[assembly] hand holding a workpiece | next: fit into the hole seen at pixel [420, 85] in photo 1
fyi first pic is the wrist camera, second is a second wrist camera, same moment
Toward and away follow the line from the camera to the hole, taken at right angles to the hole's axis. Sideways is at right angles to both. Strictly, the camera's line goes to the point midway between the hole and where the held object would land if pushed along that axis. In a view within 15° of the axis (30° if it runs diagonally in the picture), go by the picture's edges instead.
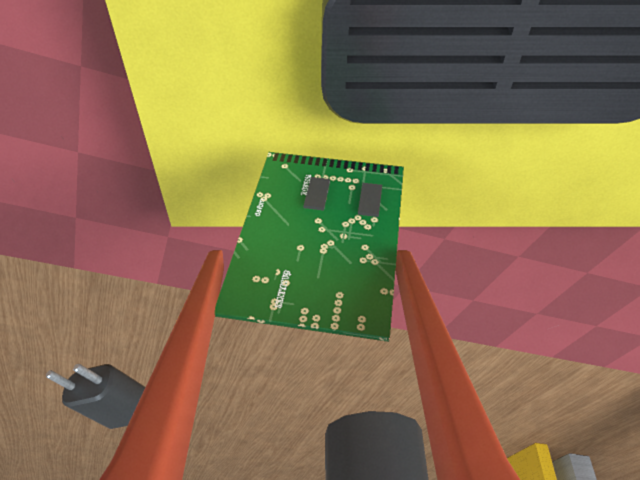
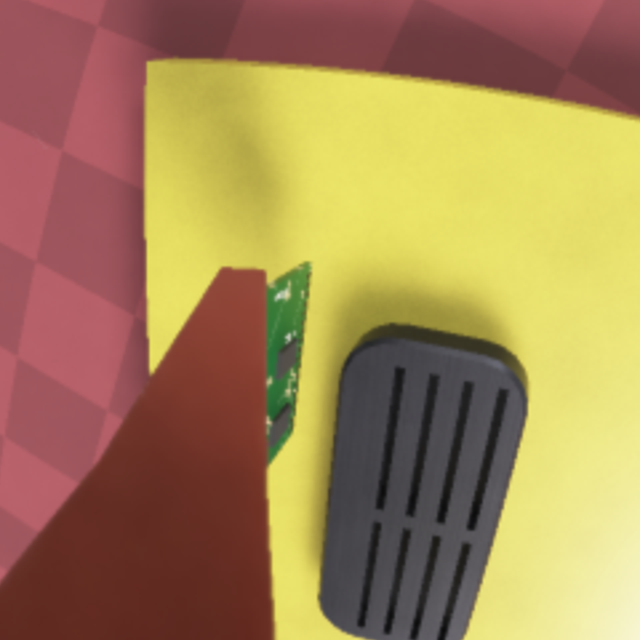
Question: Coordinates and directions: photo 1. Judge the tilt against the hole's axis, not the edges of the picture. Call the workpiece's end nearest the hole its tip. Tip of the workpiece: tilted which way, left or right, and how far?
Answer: 9° to the right
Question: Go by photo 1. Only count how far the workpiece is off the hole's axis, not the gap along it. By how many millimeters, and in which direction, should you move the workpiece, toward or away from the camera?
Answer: 17 mm toward the camera
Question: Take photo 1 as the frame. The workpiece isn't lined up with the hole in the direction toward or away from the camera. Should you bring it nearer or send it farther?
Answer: Nearer
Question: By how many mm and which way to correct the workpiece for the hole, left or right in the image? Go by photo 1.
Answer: 25 mm right
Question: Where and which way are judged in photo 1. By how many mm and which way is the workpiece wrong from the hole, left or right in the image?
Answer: 25 mm left
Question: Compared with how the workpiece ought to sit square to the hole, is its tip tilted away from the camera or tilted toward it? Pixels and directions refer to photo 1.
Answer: Away from the camera
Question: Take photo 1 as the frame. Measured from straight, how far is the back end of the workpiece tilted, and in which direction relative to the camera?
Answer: 5°, toward the camera
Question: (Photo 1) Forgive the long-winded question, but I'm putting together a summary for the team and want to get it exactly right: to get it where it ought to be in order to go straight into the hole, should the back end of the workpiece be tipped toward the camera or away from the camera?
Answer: Away
